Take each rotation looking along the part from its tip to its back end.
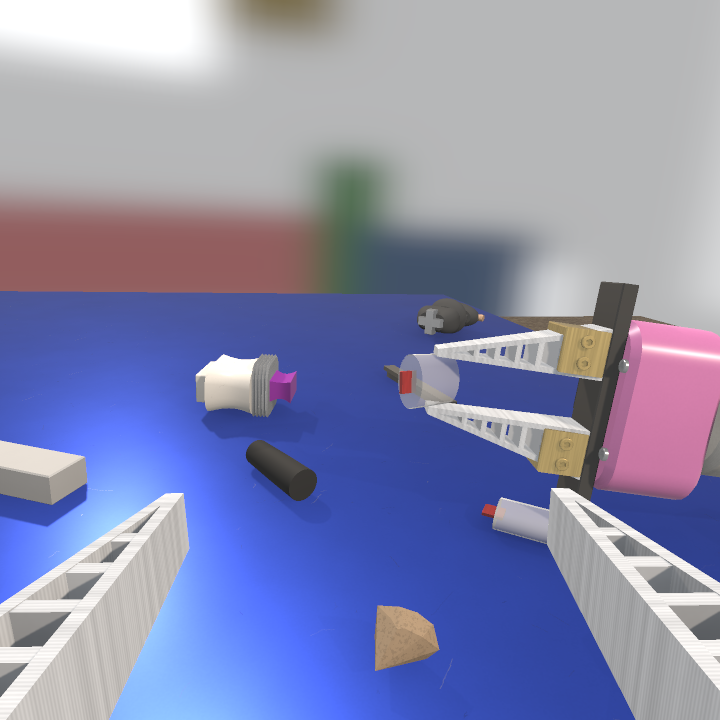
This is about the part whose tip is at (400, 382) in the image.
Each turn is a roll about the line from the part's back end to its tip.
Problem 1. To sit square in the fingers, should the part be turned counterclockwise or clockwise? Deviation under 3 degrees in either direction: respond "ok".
clockwise
